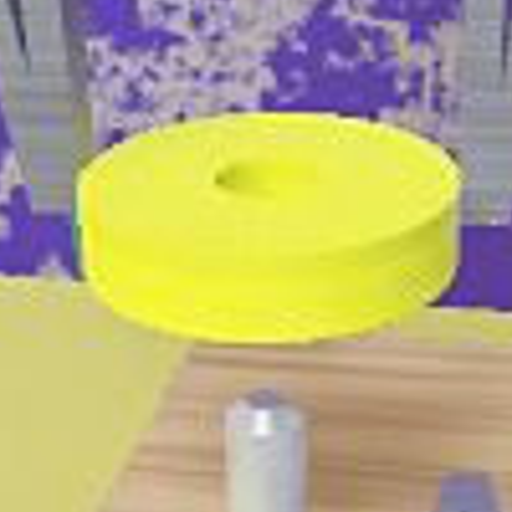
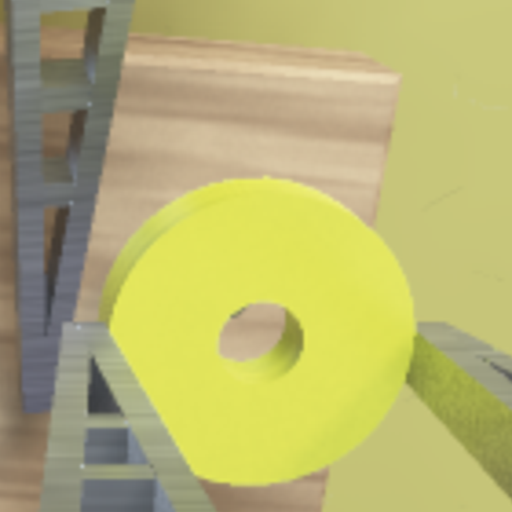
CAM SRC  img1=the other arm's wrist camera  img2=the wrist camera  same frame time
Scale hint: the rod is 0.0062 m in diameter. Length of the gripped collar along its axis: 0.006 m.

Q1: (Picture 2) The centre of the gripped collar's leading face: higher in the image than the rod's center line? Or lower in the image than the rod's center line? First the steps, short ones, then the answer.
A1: Leading end at (243, 321), rod at (226, 295)
Gap along the axis ≈ 11.9 mm
Pushed straight on, it lands at (216, 285)
Its miss has a component of 9.9 px toward the top of the picture
Scale that way ≈ 9.79 px/mm
Offset = 9.9 / 9.79 = 1.0 mm
=> Higher

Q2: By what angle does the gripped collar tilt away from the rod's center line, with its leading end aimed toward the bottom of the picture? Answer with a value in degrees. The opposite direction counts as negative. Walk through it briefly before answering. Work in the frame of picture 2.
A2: Leading end at (243, 321)
10 mm back along its center line: (270, 355)
If it were straight, that would be at (269, 356)
The difference has a component of 1.0 px toward the top of the picture
At about 11.02 px/mm, that's 1.0 / 11.02 = 0.1 mm
Its back end leans asin(0.1 / 10) = 1° that way, so its leading end points toward the bottom of the picture
=> 1

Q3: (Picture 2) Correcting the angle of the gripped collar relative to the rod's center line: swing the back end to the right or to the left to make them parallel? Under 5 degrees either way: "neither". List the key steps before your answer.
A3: Leading end at (243, 321)
10 mm back along its center line: (270, 355)
If it were straight, that would be at (269, 356)
The difference has a component of 0.9 px to the right
At about 11.61 px/mm, that's 0.9 / 11.61 = 0.1 mm
Its back end leans asin(0.1 / 10) = 1° that way, so its leading end points to the left
=> neither
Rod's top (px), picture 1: (264, 399)
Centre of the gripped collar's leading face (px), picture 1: (272, 262)
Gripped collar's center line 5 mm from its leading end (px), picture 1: (270, 197)
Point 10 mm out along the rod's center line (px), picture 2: (249, 325)
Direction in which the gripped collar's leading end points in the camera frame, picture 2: [0.00, -0.32, 0.95]
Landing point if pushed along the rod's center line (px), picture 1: (276, 406)

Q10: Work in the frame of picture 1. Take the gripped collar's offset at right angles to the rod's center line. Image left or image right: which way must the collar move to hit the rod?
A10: Image left

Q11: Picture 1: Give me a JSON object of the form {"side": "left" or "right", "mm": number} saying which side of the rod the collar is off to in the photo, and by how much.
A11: {"side": "right", "mm": 0.9}

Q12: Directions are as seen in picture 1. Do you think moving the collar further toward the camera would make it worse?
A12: Yes

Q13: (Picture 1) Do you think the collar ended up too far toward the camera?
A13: Yes
